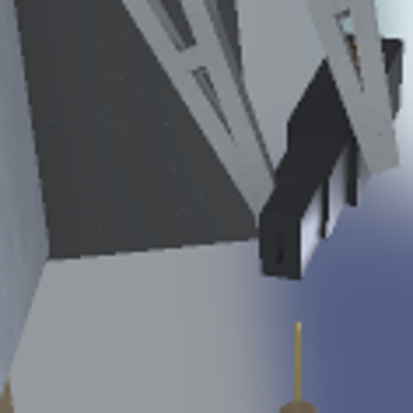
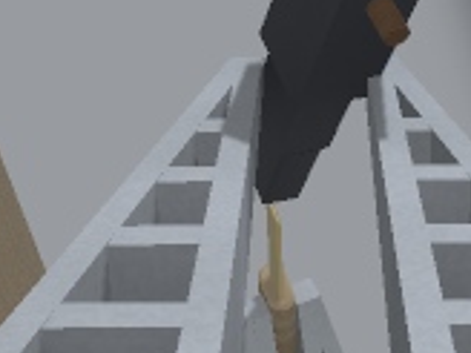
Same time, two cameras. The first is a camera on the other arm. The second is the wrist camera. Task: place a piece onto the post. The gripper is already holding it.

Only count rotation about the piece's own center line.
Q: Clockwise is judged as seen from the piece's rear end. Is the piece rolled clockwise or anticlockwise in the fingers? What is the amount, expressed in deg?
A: Anticlockwise, 23°

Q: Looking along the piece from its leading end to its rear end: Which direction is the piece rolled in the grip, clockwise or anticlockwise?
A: Clockwise

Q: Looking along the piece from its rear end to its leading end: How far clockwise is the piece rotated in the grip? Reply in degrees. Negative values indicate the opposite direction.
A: -23

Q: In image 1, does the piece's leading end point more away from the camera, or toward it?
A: Toward

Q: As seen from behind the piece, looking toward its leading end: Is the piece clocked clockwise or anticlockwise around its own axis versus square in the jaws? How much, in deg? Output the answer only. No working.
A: Anticlockwise, 23°

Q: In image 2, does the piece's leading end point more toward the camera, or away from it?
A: Away
